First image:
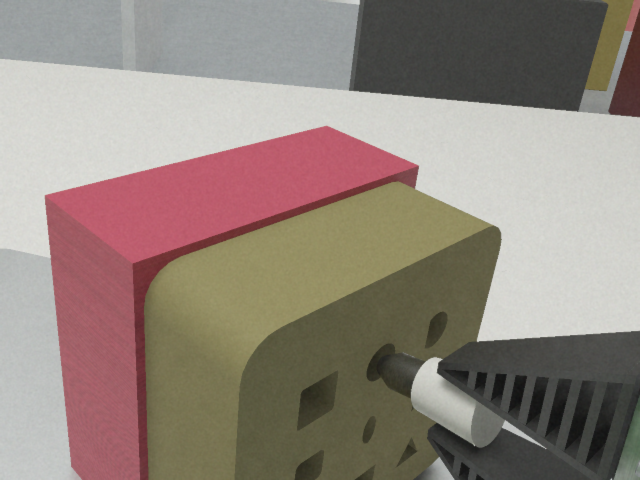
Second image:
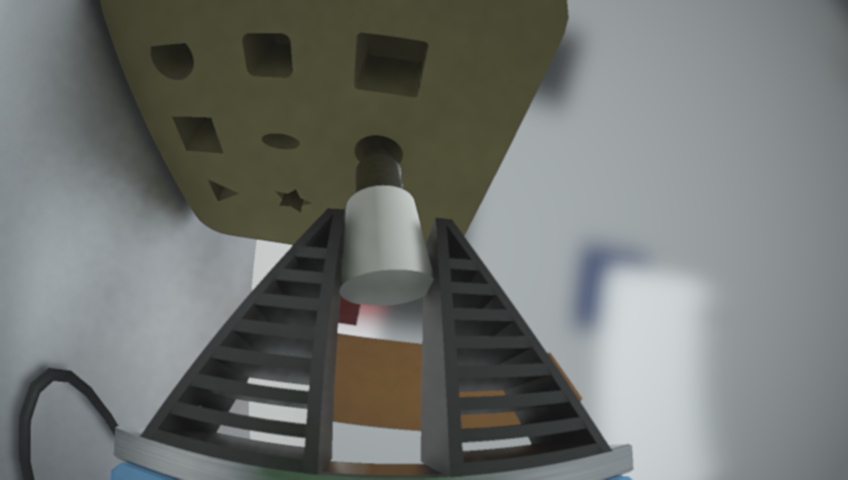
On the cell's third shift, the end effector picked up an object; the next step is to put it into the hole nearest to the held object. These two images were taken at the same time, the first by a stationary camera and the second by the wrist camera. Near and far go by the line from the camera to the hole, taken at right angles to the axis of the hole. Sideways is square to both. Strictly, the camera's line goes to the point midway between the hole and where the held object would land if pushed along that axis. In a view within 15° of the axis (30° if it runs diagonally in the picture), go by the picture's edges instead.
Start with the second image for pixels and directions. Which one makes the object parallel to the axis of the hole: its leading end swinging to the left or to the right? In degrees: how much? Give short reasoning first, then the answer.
Leading end at (376,155)
30 mm back along its center line: (384,260)
If it were straight, that would be at (356,258)
The difference has a component of 28.7 px to the right
At about 4.79 px/mm, that's 28.7 / 4.79 = 6.0 mm
Its tail end leans asin(6.0 / 30) = 12° that way, so its leading end points to the left
Answer: Right, 12°
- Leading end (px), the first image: (382,364)
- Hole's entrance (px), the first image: (381,362)
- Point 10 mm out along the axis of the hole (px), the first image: (407,380)
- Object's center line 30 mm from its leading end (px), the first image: (469,402)
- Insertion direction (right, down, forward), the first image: [-0.70, -0.40, 0.59]
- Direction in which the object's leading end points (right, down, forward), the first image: [-0.71, -0.22, 0.67]
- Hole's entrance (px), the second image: (378,153)
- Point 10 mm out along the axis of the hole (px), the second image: (372,182)
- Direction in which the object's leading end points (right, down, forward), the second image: [-0.13, -0.87, 0.47]
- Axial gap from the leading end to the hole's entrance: 0.7 mm
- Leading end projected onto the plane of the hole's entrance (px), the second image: (377,153)
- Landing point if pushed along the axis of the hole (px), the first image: (381,363)
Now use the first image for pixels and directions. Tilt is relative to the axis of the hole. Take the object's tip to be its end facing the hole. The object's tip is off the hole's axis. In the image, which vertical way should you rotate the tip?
Up
